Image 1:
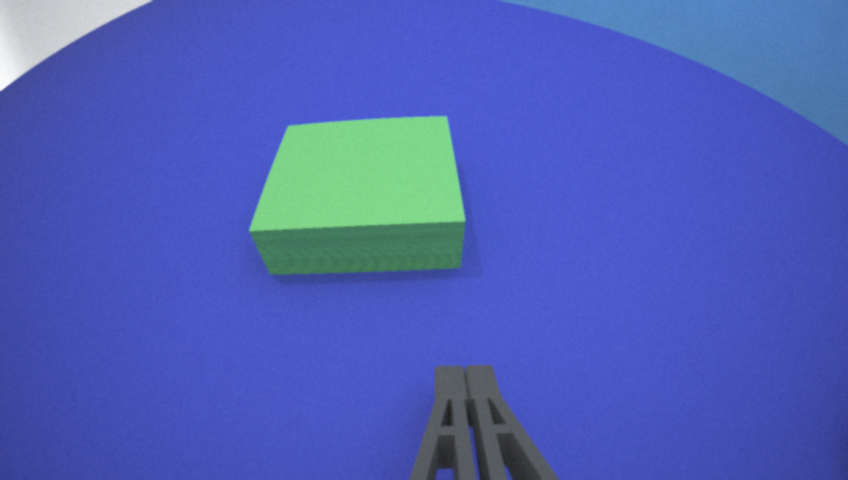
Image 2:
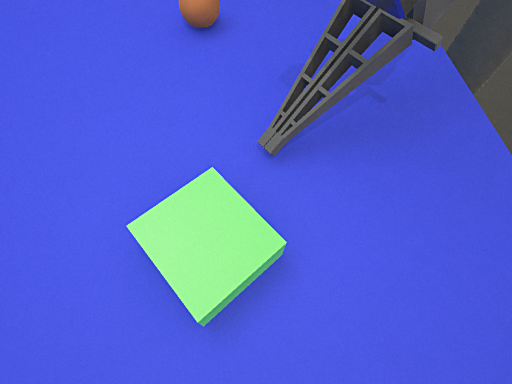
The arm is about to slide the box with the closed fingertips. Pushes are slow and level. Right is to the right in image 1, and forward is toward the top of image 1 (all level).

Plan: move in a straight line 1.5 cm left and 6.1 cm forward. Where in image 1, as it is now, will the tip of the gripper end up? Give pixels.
(413, 226)

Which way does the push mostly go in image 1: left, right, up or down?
up

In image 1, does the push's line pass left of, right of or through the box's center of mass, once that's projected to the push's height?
Right of it

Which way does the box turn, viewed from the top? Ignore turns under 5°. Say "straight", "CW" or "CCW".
CCW
